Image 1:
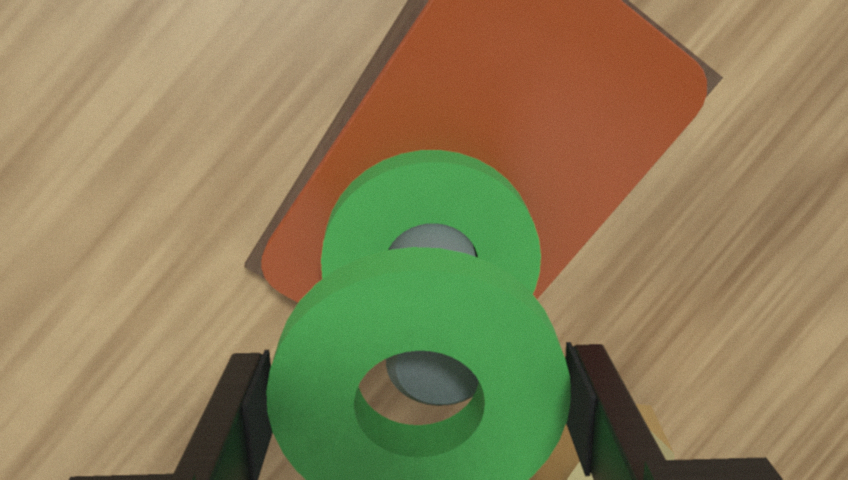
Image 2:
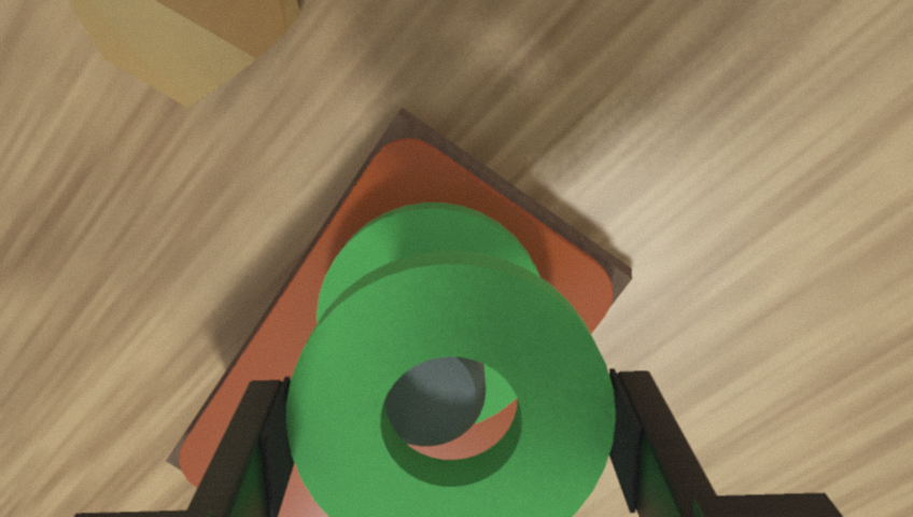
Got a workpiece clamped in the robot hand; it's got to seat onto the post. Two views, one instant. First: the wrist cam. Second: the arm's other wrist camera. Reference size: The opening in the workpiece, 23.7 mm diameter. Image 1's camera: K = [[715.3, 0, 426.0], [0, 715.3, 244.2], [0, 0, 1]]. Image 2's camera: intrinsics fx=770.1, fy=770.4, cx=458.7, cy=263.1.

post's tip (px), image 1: (442, 366)
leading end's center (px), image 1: (418, 375)
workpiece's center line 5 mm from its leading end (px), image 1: (419, 391)
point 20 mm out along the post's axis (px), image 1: (450, 435)
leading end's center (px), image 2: (451, 399)
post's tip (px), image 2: (424, 395)
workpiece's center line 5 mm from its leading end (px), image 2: (451, 411)
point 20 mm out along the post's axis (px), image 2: (419, 445)
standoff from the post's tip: 3 mm
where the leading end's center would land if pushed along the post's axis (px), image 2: (451, 394)
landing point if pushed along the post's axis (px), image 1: (418, 367)

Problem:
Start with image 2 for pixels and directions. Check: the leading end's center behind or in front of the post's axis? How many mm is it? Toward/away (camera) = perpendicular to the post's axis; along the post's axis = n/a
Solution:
in front, 1 mm

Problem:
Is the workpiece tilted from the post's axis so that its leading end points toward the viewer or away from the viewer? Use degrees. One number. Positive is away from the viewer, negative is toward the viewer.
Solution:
-1

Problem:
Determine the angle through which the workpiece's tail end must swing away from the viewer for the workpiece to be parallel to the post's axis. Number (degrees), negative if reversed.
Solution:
-1

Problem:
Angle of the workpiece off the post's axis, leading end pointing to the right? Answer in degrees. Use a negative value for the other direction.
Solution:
-1

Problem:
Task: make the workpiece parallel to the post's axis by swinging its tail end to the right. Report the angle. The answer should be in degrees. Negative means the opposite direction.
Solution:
-1

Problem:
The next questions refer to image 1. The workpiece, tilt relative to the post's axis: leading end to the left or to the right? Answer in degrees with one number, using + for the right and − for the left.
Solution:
1

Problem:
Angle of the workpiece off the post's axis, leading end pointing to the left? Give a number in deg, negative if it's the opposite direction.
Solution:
-1
